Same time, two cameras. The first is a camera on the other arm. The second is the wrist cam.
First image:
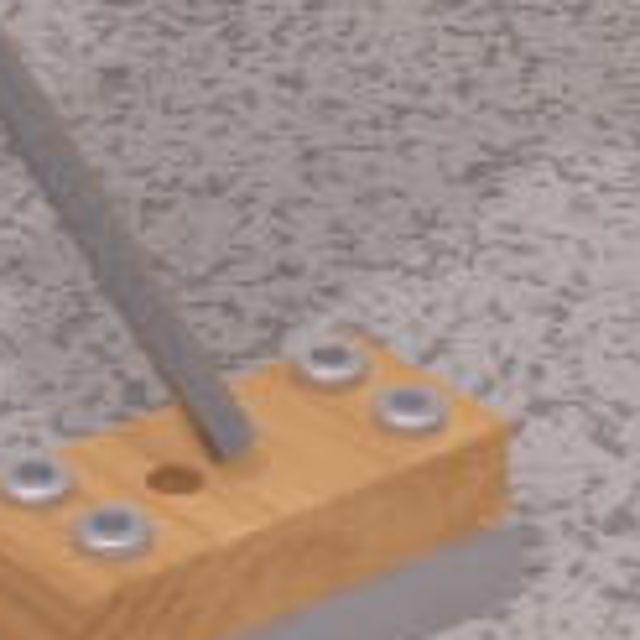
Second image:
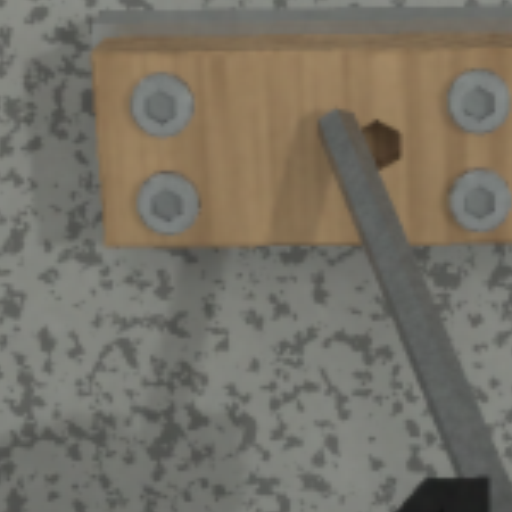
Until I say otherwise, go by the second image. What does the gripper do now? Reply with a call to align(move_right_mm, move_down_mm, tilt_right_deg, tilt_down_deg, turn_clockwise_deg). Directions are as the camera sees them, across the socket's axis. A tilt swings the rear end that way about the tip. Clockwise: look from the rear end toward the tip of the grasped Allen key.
align(3.1, 2.2, -19, -27, 0)
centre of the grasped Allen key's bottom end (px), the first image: (236, 450)
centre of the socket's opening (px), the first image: (175, 480)
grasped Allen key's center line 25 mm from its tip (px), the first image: (24, 113)
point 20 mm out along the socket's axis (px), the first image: (182, 188)
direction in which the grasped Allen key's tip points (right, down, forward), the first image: [0.55, 0.76, 0.36]
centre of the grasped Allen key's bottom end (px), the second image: (335, 122)
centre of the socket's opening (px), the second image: (377, 145)
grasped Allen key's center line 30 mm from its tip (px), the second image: (450, 400)
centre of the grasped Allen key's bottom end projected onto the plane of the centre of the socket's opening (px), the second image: (337, 116)
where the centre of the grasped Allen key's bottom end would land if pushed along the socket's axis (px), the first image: (235, 479)
